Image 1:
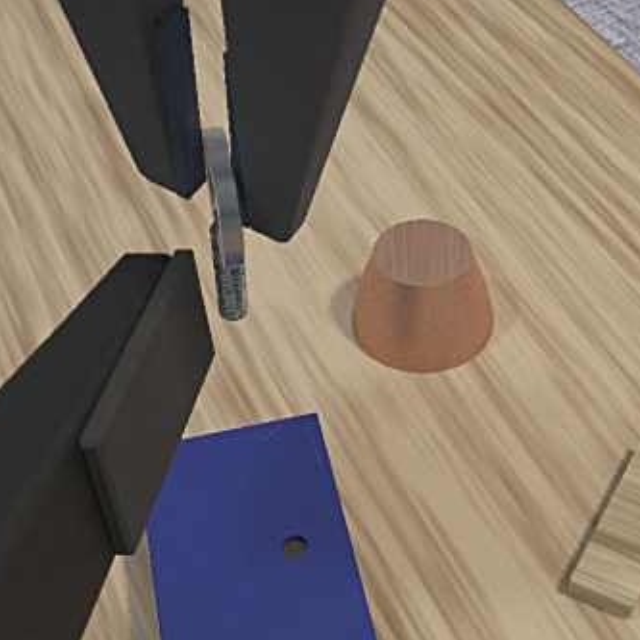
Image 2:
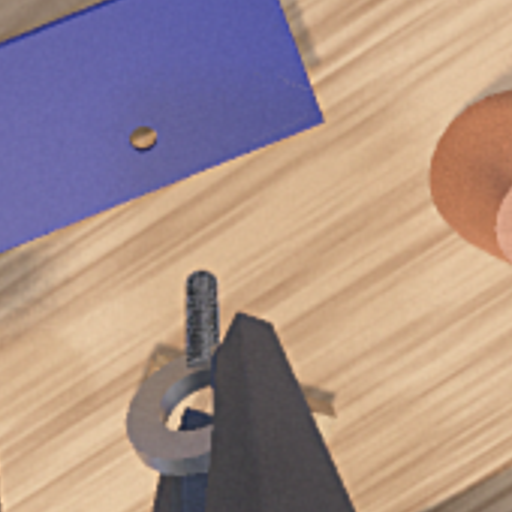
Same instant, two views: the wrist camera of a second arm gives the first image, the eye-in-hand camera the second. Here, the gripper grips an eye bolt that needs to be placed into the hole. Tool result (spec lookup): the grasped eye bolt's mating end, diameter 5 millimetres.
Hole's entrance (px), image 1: (294, 546)
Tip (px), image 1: (233, 310)
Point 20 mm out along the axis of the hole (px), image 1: (286, 488)
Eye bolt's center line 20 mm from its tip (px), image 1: (226, 231)
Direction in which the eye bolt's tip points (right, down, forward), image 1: [-0.12, 0.57, 0.82]
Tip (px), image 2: (201, 282)
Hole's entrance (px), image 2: (143, 139)
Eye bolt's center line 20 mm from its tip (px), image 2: (203, 370)
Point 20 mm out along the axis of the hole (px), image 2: (153, 183)
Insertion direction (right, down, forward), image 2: [-0.11, -0.31, 0.94]
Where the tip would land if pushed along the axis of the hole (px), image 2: (157, 112)
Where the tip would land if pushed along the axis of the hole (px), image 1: (271, 532)

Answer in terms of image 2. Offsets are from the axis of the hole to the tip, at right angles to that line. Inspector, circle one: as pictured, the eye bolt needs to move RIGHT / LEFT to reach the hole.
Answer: Left

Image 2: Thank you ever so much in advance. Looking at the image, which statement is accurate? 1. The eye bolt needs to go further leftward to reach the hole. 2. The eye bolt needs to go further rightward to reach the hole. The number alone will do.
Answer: 1

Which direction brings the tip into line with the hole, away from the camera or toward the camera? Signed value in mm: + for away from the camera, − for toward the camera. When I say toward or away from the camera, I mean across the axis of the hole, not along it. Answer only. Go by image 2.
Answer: 5

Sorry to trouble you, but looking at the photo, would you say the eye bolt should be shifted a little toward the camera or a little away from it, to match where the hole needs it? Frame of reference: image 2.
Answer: away

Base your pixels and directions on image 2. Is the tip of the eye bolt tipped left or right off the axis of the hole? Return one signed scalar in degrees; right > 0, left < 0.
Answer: 8

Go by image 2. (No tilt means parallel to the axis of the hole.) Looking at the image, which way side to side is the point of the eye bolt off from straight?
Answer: Right

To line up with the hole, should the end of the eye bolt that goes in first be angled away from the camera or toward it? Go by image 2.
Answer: away

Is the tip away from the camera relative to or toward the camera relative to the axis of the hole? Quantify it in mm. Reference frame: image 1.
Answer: 4 mm away

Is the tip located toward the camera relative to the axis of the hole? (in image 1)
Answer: No

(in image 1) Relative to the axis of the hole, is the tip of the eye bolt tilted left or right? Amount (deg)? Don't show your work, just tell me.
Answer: 3° left

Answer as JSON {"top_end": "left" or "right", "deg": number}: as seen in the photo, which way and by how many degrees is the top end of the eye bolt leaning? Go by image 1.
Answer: {"top_end": "right", "deg": 3}
